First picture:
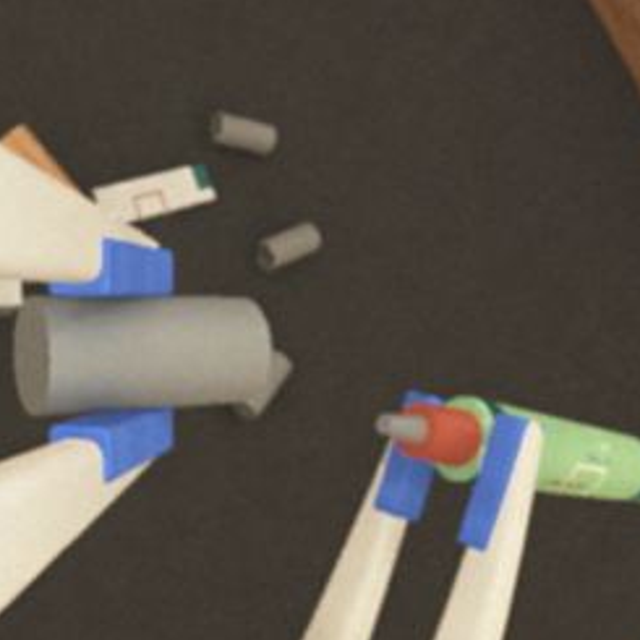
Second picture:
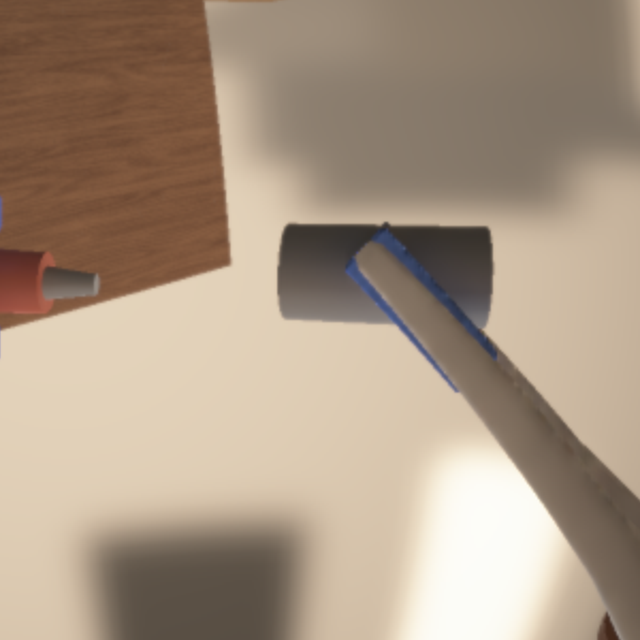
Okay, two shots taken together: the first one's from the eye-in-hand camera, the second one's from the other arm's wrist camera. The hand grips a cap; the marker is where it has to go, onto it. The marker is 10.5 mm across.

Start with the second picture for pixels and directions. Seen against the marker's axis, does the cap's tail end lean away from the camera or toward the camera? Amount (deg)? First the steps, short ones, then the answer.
If it were straight, the cap would be seen about 93° from end-on
It's seen about 80° from end-on
Its tail end leans 93 - 80 = 13° toward the camera, so its leading end points away from the camera
Answer: 13 degrees toward
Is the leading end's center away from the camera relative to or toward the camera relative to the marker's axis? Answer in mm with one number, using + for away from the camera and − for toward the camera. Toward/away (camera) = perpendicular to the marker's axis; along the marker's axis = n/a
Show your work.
The second picture: leading end at [285, 271], marker at [96, 284]
The first picture: leading end at [242, 349], marker at [383, 423]
Let g be the gap along the axis, d the offset away from the second picture's camera, and s the offset downward in the second picture
s ≈ -2.8 mm
In the second picture it looks 29.2 mm out along the axis: 0.97 g + 0.23 d = 29.2
In the first picture it looks -6.4 mm across the axis (down is positive): -0.99 d + 0.12 s = -6.4
Solving: g = 28.7 mm, d = 6.1 mm
Answer: 6.1
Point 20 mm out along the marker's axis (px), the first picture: [288, 404]
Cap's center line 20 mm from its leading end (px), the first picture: [113, 353]
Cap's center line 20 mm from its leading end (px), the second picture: [414, 275]
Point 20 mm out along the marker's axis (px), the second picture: [229, 288]
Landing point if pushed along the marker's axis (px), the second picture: [106, 266]
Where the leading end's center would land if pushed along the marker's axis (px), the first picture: [382, 383]
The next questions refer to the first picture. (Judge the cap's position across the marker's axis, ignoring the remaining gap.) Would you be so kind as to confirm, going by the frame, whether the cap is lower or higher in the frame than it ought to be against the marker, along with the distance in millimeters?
Higher, 6.3 mm
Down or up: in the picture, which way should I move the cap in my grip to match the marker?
down
